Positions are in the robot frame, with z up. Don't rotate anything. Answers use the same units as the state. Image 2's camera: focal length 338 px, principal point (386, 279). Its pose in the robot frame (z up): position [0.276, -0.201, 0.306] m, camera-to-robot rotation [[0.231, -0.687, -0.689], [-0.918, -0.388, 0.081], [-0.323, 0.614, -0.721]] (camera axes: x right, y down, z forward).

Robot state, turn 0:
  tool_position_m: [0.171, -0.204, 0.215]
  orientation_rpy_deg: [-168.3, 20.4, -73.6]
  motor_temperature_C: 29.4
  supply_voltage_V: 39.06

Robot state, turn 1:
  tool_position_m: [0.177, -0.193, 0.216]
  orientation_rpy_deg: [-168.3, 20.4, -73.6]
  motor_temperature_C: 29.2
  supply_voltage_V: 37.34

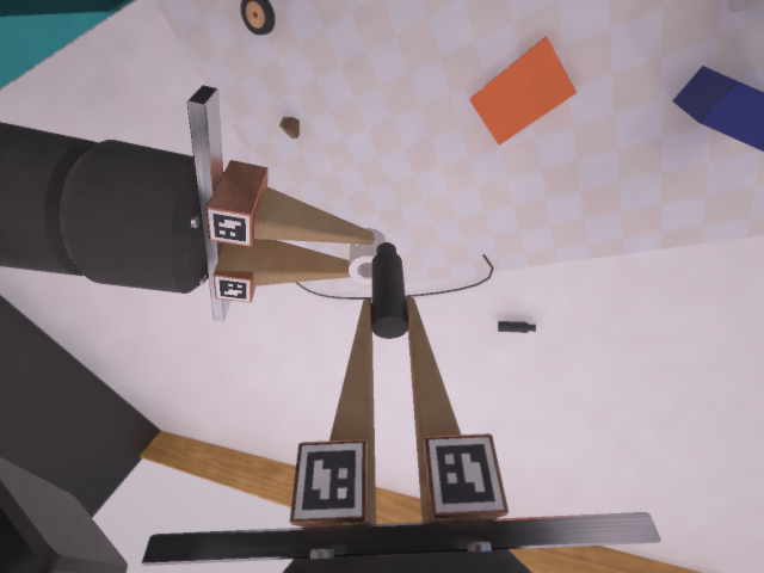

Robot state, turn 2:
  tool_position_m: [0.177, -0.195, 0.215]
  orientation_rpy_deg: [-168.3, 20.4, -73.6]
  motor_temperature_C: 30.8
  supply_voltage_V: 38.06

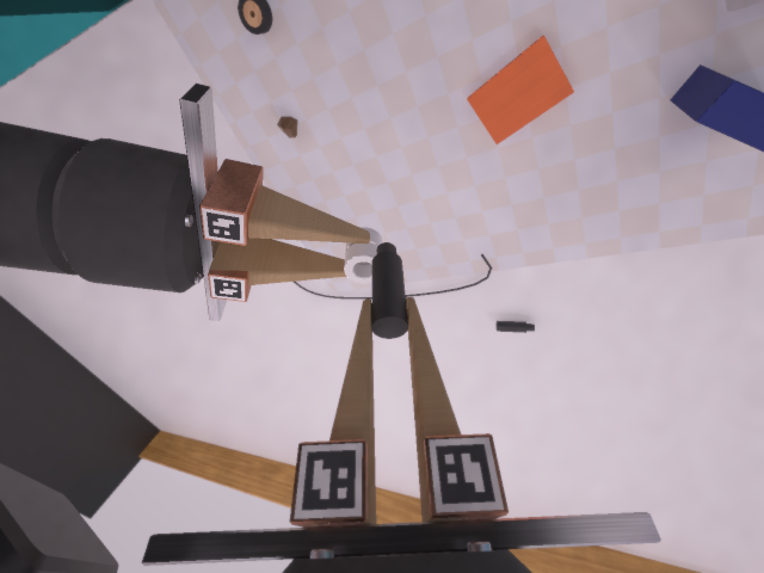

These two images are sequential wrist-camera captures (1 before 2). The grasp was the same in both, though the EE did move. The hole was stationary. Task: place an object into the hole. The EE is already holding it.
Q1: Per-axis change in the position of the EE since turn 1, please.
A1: [0.000, -0.002, -0.001]

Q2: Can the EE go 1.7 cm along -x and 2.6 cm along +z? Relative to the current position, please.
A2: [-0.017, 0.000, 0.026]

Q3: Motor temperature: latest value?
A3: 30.8 C
